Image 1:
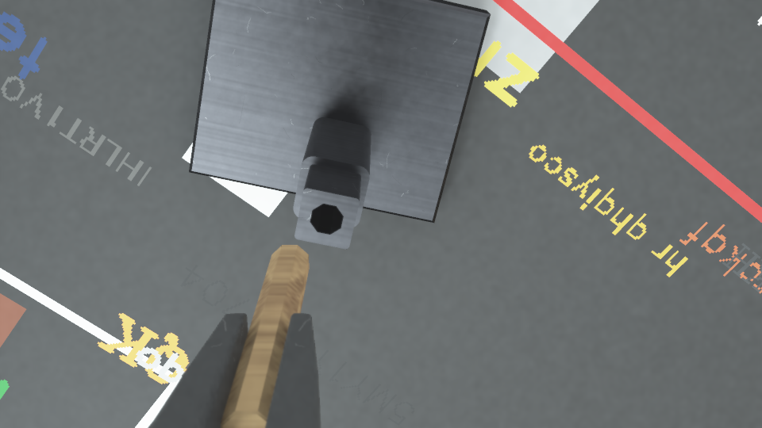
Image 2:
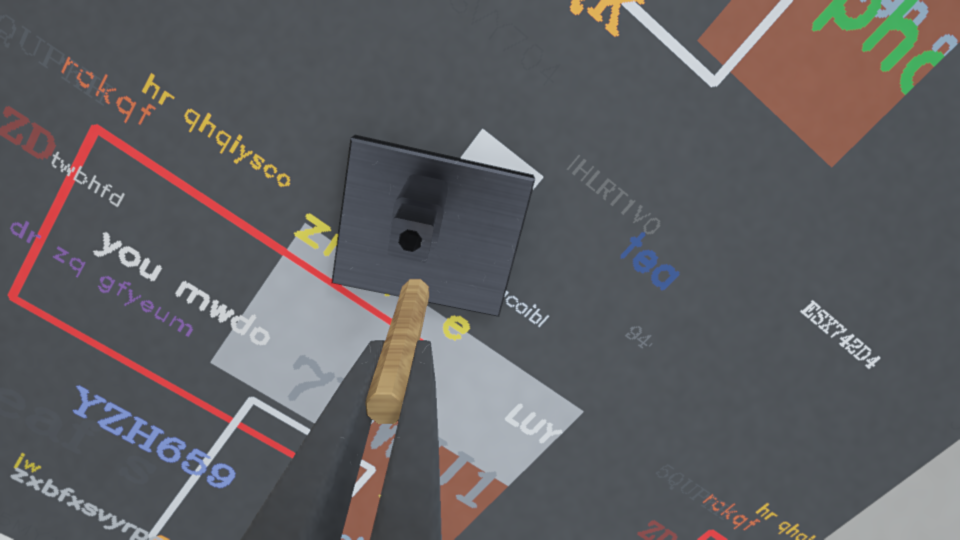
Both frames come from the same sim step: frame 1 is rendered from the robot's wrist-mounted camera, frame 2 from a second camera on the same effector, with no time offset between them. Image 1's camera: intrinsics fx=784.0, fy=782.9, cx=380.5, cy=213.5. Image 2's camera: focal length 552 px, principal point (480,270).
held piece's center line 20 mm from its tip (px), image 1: (277,313)
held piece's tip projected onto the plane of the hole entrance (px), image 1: (304,203)
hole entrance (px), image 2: (410,240)
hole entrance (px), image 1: (326,219)
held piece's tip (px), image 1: (290,260)
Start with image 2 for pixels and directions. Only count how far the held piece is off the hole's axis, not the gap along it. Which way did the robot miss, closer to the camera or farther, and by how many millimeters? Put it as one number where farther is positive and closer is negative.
+2 mm
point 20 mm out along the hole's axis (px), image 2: (401,264)
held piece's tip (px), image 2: (415,291)
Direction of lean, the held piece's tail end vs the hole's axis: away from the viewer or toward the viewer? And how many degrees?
0°
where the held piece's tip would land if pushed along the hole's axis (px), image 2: (425,252)
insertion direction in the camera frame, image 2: [0.00, -0.38, 0.93]
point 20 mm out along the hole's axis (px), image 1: (320,257)
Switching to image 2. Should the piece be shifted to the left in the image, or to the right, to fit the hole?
It should be shifted to the left.
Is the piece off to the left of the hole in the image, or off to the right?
It's off to the right.
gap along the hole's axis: 29 mm
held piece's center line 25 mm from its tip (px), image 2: (403,337)
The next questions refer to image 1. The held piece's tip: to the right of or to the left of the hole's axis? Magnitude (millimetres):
5 mm left
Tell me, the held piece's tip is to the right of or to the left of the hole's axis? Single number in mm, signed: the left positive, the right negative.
5
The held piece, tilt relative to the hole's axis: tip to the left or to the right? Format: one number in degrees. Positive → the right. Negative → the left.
0
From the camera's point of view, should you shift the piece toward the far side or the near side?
The far side
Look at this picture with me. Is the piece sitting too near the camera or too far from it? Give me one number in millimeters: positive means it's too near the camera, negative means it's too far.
+3 mm
